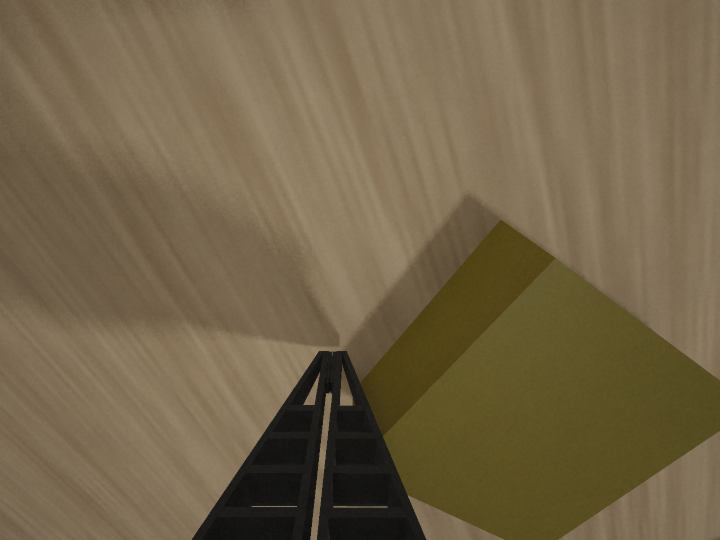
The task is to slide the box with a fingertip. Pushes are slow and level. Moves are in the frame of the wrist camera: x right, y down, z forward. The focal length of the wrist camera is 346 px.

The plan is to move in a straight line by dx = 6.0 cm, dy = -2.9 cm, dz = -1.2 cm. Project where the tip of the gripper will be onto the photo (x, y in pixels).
(510, 279)

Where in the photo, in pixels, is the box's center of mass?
(519, 397)

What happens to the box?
It slides, and turns clockwise by about 20° (seen from above).
